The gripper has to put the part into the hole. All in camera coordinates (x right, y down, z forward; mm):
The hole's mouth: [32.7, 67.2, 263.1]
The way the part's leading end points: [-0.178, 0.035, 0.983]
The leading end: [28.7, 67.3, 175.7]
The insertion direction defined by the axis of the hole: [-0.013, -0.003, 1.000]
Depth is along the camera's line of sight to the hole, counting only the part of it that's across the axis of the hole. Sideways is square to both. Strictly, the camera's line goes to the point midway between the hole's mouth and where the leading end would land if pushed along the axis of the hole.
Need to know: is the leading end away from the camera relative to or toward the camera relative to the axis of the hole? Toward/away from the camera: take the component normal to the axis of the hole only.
Toward

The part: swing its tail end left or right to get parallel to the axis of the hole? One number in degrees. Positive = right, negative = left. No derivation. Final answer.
-10

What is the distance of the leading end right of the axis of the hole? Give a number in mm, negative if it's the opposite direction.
-4.5
